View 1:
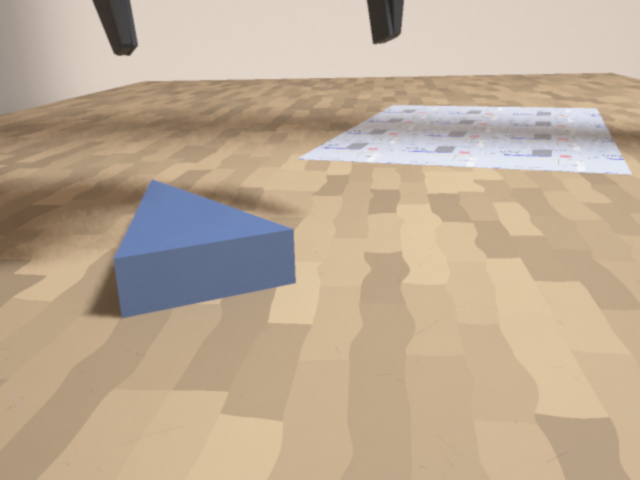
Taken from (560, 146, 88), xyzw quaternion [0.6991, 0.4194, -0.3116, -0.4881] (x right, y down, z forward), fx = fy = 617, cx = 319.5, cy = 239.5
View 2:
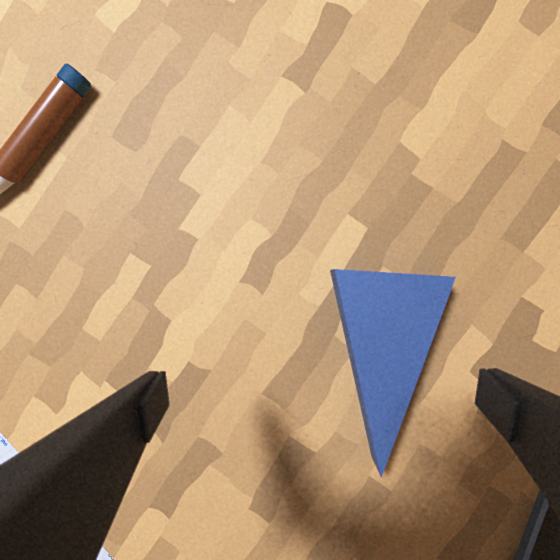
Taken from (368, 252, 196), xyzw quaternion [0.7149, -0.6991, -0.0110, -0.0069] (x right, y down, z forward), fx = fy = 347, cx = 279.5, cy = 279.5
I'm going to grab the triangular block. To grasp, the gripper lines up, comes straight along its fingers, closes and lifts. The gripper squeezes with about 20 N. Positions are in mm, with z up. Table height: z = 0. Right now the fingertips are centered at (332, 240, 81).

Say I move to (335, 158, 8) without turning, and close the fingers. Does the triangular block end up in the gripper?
No.

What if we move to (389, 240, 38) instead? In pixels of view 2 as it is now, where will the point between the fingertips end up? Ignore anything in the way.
(314, 232)

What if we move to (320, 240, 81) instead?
(319, 423)
